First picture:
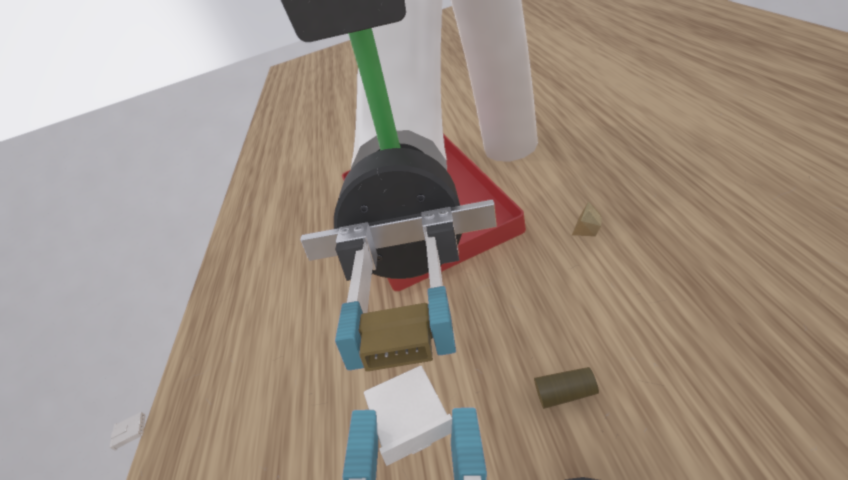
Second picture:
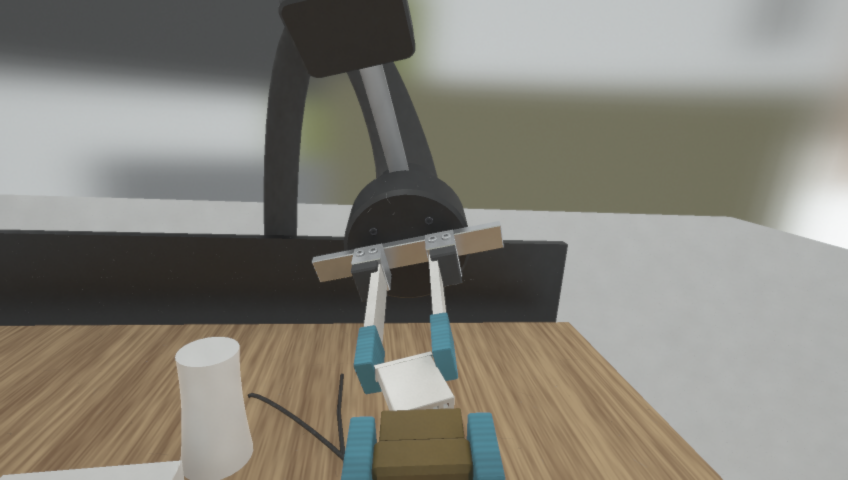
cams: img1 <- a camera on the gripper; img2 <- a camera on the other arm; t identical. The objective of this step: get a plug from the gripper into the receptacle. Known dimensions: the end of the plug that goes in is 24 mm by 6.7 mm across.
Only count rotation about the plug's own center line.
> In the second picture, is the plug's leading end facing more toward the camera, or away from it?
toward
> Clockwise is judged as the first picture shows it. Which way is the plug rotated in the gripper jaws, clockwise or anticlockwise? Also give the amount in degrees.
anticlockwise, 13 deg
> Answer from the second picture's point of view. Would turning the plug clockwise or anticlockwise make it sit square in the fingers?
anticlockwise
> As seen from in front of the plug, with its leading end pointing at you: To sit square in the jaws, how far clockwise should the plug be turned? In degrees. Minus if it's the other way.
-13
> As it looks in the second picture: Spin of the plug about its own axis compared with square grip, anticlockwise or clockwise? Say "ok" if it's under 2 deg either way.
clockwise
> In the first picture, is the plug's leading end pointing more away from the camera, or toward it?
away
